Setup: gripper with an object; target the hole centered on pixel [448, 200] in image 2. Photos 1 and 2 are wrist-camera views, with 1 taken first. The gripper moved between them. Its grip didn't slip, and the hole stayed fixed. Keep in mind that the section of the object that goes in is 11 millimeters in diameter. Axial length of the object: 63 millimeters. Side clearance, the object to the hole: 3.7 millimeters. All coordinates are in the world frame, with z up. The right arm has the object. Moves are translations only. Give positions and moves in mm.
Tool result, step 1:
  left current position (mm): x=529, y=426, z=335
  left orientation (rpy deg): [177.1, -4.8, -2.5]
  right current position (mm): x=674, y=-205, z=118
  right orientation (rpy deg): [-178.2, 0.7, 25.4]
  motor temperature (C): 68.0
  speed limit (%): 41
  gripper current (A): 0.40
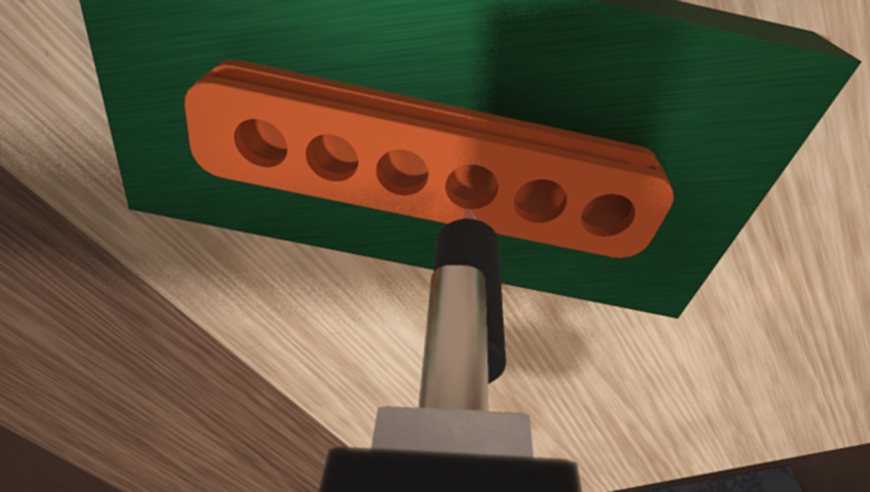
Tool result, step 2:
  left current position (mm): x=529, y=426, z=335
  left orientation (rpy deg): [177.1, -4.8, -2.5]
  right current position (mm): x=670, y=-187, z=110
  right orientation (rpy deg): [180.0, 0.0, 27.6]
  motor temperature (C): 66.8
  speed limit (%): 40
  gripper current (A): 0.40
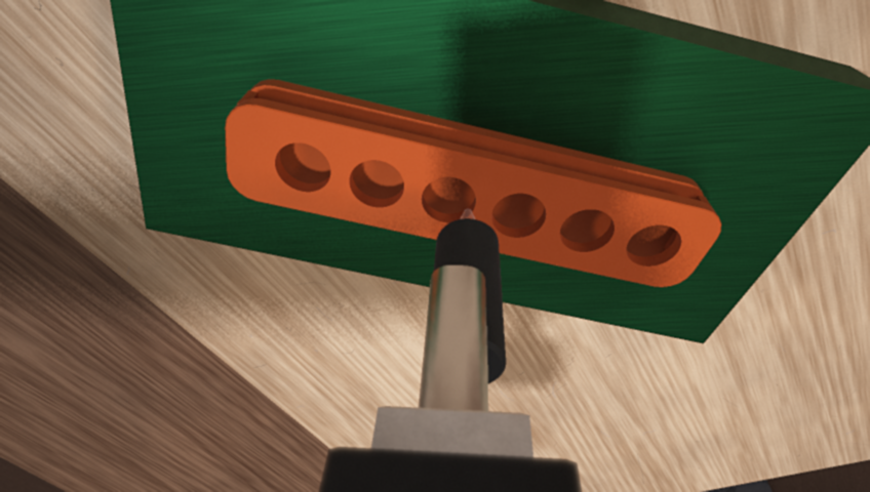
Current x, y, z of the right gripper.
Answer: x=670, y=-187, z=110
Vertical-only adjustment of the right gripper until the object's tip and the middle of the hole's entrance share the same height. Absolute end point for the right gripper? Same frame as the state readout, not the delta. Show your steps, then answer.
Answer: Now at x=670, y=-187, z=110
Move by x=0, y=0, z=-7
x: 670 + 0 = 670
y: -187 + 0 = -187
z: 110 - 7 = 103
=> x=670, y=-187, z=103
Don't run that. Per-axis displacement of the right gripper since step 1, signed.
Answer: x=-4, y=18, z=-8
